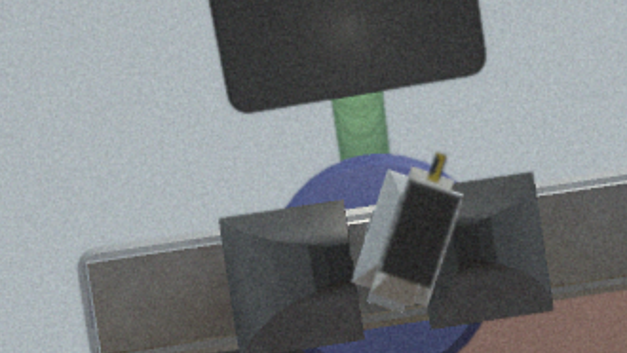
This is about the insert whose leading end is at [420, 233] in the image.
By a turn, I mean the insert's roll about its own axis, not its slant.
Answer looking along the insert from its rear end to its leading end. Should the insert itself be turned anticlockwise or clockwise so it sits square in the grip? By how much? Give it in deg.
27° clockwise
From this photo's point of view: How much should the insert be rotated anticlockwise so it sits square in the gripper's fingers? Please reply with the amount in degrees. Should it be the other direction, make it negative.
+27
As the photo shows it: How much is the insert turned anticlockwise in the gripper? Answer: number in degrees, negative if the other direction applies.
-27
